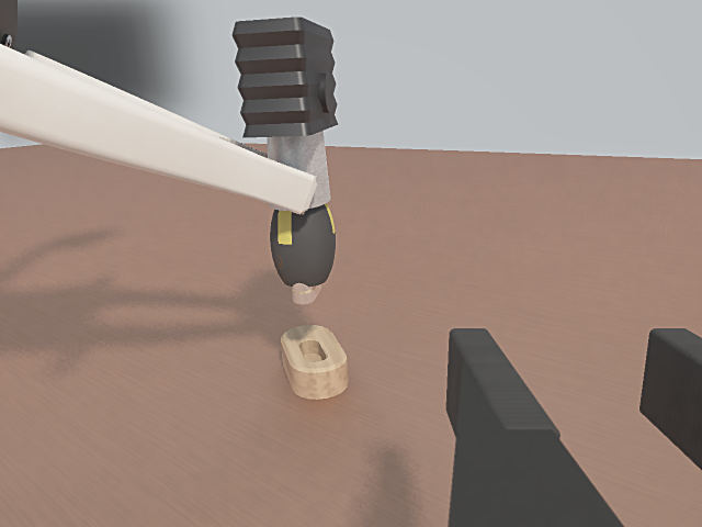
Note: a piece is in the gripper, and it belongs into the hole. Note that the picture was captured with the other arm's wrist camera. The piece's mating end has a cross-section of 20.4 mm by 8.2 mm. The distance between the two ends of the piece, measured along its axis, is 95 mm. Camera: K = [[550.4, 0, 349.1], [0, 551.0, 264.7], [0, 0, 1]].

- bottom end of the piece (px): (307, 295)
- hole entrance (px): (312, 349)
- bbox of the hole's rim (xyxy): [299, 339, 326, 361]
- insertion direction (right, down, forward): [0.05, 0.95, 0.31]
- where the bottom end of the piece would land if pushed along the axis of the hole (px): (312, 352)
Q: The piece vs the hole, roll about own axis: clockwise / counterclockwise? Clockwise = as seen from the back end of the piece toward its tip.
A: clockwise
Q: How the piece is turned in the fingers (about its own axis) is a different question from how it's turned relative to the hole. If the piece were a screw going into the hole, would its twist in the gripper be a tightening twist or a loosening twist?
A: It would be a tightening twist of 26 degrees.
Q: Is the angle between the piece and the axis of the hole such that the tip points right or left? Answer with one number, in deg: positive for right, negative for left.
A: 0
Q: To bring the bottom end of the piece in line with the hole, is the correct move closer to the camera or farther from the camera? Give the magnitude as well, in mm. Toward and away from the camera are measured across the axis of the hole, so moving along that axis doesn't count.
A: 2.8 mm farther
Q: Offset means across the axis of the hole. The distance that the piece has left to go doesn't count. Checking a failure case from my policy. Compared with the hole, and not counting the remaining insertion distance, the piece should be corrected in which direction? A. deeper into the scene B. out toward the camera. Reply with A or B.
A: A
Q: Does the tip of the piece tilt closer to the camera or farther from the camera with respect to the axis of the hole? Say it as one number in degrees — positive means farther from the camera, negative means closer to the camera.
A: 0
